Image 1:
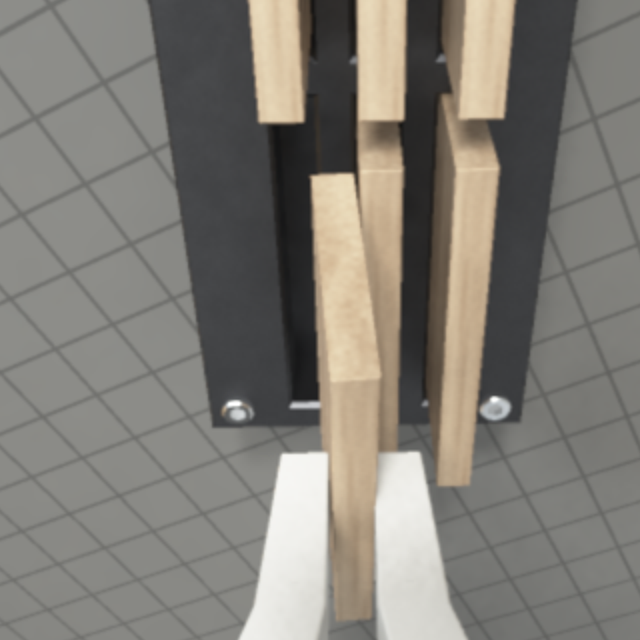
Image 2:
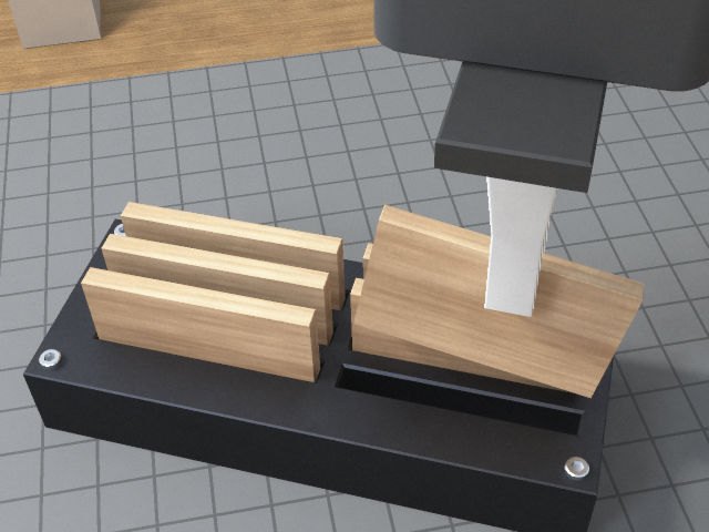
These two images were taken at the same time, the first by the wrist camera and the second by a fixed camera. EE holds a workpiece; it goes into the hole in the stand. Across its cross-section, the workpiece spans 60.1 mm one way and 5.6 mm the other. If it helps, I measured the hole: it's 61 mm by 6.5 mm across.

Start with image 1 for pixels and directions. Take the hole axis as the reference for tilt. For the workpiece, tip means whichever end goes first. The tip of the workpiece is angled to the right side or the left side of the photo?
It is angled to the left side.

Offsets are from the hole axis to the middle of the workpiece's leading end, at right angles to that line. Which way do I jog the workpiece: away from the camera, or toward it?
toward

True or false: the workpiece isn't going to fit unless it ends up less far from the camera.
True

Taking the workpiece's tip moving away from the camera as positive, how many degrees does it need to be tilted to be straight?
10°

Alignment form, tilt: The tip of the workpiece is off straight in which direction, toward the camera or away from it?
The tip is off straight by 10° toward the camera.

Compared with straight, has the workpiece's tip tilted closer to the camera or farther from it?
Closer to the camera.

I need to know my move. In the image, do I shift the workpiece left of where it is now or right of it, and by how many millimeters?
Left of it, 5.6 mm

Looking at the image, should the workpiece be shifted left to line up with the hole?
Yes

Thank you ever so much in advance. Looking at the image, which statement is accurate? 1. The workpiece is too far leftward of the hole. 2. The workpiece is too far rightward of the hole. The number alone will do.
2
